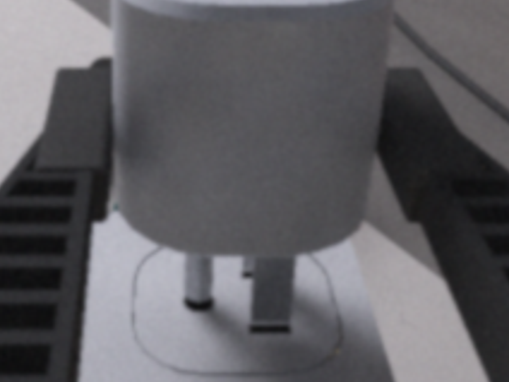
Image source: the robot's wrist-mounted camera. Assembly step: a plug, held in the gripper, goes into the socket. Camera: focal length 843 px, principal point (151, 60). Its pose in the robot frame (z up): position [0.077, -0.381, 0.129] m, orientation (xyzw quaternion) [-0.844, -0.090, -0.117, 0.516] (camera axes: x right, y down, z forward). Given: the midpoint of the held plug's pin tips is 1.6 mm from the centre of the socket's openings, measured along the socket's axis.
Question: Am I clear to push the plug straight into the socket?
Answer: Yes. It's lined up and straight, so slide it straight in.
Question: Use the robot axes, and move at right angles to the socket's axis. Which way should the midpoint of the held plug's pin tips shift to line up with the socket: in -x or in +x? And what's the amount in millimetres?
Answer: +x, 0.2 mm
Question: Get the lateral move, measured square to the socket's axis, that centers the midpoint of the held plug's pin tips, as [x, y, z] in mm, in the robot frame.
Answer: [0.2, 0.0, 0.0]
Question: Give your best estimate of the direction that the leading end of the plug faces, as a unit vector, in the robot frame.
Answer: [0.29, -0.02, -0.96]
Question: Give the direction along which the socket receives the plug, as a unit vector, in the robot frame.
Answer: [0.30, 0.01, -0.95]
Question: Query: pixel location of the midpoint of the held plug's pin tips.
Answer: (233, 293)
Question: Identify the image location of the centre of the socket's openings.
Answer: (234, 301)
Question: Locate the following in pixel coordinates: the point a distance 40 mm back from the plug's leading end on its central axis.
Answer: (245, 77)
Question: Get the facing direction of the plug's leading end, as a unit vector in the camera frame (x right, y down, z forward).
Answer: [0.00, 0.90, 0.44]
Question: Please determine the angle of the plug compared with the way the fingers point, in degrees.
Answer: 90°
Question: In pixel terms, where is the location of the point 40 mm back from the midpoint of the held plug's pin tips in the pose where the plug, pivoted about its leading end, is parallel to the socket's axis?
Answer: (244, 80)
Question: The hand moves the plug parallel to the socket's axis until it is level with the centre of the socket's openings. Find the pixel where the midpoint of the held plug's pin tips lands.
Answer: (233, 300)
